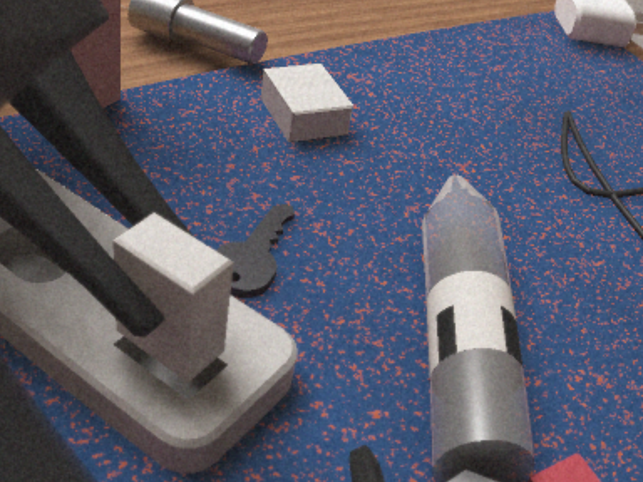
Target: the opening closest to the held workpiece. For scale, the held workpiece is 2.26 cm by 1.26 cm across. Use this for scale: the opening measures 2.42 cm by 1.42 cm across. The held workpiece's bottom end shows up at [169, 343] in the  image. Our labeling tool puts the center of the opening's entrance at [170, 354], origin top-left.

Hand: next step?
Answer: It's lined up and straight, so push it straight in.
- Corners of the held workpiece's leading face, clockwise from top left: [120, 332], [153, 307], [219, 353], [187, 381]
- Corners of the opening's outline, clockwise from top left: [112, 344], [153, 312], [228, 364], [188, 400]
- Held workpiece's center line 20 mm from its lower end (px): [171, 283]
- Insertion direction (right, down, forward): [-0.07, 0.76, 0.65]
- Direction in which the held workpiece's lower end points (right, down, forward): [-0.07, 0.76, 0.65]
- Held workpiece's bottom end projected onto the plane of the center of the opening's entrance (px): [169, 354]
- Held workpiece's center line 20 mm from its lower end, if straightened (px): [171, 283]
